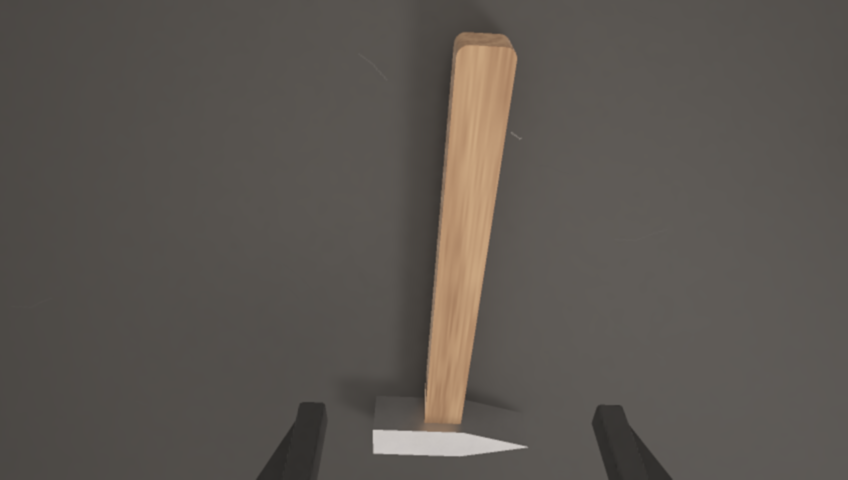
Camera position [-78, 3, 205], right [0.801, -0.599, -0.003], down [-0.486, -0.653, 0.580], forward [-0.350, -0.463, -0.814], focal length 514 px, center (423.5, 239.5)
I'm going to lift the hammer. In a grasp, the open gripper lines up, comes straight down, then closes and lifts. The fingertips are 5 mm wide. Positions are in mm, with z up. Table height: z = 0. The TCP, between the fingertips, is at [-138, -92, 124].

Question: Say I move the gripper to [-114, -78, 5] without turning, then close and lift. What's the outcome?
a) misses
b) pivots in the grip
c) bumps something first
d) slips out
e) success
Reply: b
